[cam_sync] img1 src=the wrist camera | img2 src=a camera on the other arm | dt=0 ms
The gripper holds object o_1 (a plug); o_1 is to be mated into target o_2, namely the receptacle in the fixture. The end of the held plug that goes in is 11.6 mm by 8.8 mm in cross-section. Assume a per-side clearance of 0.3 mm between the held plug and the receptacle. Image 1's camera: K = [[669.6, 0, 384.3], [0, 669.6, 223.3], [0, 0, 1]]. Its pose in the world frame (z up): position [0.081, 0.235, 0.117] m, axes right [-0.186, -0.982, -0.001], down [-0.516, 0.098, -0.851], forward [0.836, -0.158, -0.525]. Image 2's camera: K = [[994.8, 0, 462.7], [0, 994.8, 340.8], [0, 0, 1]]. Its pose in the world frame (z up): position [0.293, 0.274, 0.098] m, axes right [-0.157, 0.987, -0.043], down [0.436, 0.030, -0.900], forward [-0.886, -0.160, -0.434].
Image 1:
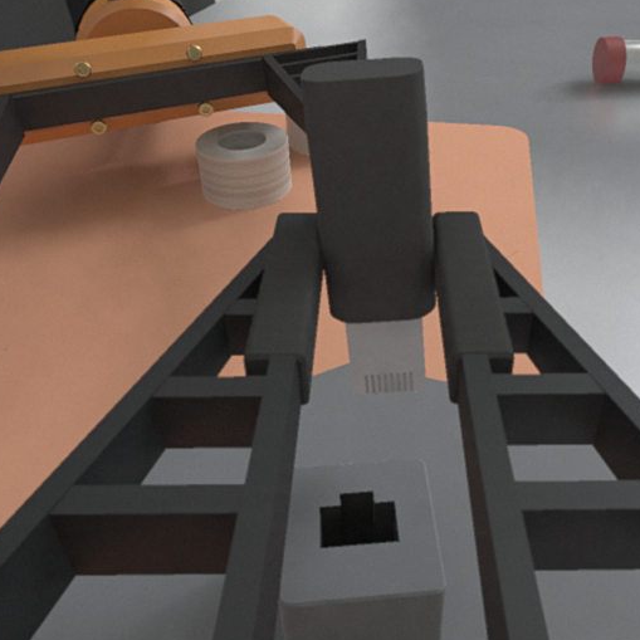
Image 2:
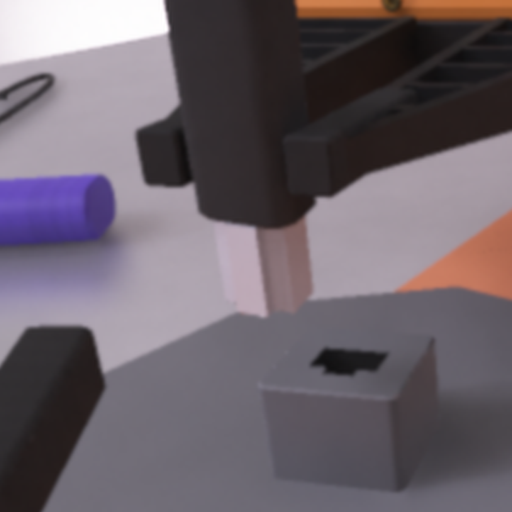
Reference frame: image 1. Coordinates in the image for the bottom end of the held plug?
[389, 380]
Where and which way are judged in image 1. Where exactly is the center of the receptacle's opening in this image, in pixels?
[358, 523]
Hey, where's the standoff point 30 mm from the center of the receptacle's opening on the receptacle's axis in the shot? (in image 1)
[353, 386]
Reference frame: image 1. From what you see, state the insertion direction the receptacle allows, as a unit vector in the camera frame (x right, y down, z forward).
[0.00, 0.85, 0.52]
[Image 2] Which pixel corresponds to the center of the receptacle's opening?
[349, 359]
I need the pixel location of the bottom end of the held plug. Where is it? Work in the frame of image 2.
[270, 297]
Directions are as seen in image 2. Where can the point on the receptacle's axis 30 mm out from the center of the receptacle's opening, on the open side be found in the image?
[332, 190]
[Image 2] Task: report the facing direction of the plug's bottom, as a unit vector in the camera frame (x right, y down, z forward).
[0.01, 0.84, 0.55]
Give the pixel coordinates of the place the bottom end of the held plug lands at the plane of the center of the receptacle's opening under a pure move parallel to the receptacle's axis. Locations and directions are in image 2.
[283, 394]
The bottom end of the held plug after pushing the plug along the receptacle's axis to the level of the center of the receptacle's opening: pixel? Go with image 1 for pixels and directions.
[389, 450]
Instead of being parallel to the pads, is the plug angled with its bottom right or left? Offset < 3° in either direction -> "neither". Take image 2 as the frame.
left
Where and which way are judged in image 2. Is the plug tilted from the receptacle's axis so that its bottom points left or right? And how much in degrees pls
0°
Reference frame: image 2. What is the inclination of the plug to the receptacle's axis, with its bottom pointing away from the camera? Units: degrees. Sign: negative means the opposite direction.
7
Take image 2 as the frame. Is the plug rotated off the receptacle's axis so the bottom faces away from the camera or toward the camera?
away
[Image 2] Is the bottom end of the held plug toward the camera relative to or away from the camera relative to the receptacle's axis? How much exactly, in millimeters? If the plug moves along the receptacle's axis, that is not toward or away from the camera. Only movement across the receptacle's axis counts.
toward, 9.7 mm
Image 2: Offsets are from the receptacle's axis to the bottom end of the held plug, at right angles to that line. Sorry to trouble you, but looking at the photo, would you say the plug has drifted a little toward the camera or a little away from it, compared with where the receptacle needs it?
toward
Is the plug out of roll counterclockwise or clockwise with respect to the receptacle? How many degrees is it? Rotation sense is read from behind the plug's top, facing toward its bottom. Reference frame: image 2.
clockwise, 5°
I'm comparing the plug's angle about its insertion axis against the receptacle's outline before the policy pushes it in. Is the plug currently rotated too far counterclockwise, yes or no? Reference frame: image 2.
No.
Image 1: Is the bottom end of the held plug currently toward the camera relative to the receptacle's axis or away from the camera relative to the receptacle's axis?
away
